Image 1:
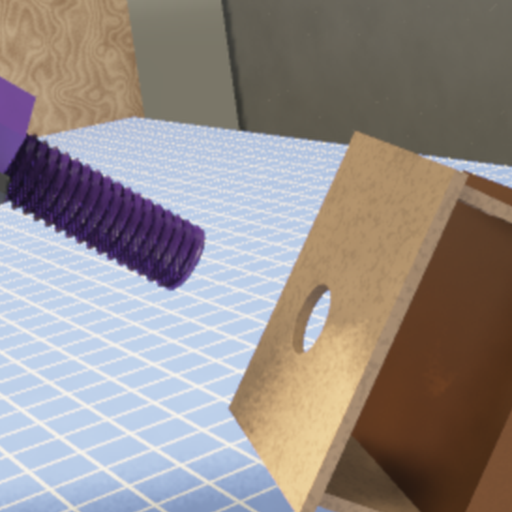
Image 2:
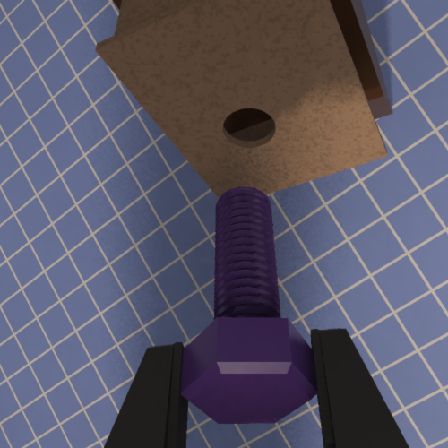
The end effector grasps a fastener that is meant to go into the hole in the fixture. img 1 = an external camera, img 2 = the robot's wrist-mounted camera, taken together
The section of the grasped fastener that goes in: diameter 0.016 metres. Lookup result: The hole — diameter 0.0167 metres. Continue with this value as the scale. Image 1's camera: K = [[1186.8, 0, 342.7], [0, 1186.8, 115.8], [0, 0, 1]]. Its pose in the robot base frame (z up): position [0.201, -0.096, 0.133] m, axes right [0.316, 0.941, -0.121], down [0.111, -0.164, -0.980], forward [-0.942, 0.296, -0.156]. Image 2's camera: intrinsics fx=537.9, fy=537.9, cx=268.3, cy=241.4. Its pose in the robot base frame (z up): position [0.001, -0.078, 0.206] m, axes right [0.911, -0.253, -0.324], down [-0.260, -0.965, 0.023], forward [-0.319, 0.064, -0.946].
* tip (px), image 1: [186, 260]
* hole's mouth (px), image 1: [311, 318]
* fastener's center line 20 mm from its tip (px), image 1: [108, 217]
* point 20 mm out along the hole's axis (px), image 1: [233, 287]
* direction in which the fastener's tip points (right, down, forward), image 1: [0.77, 0.50, 0.40]
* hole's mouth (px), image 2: [249, 128]
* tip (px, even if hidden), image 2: [243, 206]
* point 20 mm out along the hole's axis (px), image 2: [250, 176]
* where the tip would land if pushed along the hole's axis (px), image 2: [243, 127]
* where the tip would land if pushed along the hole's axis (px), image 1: [311, 311]
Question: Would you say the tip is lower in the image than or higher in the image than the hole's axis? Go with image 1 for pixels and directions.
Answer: higher
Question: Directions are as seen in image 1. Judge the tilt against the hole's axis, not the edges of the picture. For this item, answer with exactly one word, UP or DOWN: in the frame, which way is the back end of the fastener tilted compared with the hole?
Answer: UP
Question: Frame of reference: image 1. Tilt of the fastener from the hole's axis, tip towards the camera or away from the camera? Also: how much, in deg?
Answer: 5 degrees away
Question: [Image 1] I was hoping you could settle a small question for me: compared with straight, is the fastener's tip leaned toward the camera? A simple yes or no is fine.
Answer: No
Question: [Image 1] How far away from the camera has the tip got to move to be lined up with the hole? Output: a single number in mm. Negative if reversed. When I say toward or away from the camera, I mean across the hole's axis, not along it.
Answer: -1.3
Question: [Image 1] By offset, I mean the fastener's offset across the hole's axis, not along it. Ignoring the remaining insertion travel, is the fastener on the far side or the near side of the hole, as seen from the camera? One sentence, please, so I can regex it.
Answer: It is on the far side.
